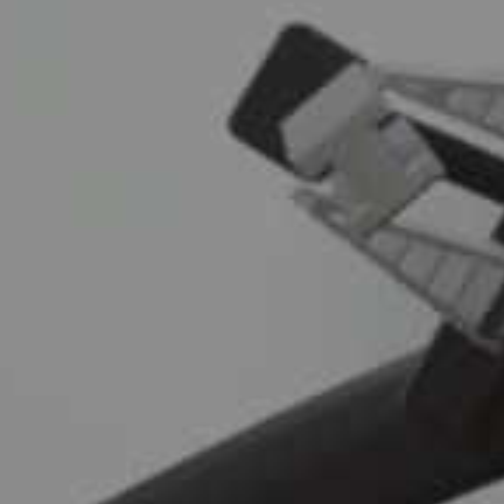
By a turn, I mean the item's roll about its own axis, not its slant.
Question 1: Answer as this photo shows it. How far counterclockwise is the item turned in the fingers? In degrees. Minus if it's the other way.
-20
